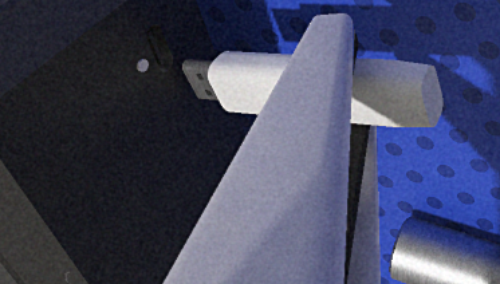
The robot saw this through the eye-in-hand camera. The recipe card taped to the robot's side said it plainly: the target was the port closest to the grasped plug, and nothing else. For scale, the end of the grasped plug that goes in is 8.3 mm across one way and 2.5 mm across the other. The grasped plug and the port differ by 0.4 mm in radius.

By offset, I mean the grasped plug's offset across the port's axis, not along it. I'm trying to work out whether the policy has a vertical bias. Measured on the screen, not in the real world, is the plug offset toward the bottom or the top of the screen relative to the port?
Bottom
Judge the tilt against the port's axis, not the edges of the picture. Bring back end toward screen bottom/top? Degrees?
Toward screen bottom, 5°
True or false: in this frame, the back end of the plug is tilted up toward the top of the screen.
True
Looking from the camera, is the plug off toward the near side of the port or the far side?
Far side
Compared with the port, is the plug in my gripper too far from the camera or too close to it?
It's too far from the camera.
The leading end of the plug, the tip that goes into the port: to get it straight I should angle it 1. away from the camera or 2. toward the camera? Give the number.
2
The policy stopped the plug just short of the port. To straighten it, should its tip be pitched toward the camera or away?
Its tip should be pitched toward the camera.
